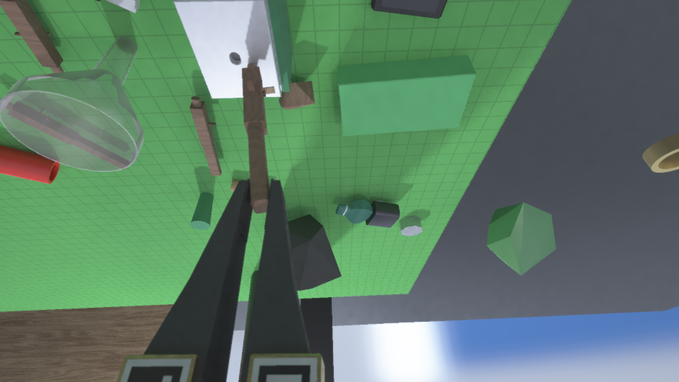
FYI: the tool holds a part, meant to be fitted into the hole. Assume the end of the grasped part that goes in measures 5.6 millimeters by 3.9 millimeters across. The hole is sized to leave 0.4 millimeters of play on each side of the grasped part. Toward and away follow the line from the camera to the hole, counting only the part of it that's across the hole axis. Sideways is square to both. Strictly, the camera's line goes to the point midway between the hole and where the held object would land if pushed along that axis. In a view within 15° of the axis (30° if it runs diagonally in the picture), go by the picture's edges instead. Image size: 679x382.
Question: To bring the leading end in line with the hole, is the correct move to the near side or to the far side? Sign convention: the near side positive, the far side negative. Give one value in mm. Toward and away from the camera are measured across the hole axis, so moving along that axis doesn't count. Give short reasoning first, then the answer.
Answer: Leading end at (251, 67), hole at (235, 58)
Gap along the axis ≈ 0.4 mm
Pushed straight in, it lands at (251, 67)
Its miss has a component of 2.9 px to the far side
Scale that way ≈ 1.76 px/mm
Offset = 2.9 / 1.76 = 1.6 mm
Answer: 1.6
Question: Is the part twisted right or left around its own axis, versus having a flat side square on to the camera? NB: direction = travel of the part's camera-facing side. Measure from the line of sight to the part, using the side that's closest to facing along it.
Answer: Left
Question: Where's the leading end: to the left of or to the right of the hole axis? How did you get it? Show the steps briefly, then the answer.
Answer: Leading end at (251, 67), hole at (235, 58)
Gap along the axis ≈ 0.4 mm
Pushed straight in, it lands at (251, 67)
Its miss has a component of 17.9 px right
Scale that way ≈ 2.22 px/mm
Offset = 17.9 / 2.22 = 8.1 mm
Answer: Right
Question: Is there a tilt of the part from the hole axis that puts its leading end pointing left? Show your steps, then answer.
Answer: Leading end at (251, 67)
50 mm back along its center line: (256, 141)
If it were straight, that would be at (237, 143)
The difference has a component of 18.1 px right
At about 2.61 px/mm, that's 18.1 / 2.61 = 6.9 mm
Its rear end leans asin(6.9 / 50) = 8° that way, so its leading end points left
Answer: Yes
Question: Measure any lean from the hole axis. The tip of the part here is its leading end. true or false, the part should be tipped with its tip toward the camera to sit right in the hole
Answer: true
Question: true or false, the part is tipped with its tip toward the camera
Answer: false
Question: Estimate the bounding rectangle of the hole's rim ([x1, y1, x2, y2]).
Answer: [229, 52, 240, 64]
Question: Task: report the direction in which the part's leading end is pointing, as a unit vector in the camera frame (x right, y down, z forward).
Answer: [-0.19, -0.81, 0.56]
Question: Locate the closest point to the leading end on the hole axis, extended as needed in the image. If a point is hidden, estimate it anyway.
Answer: (235, 59)
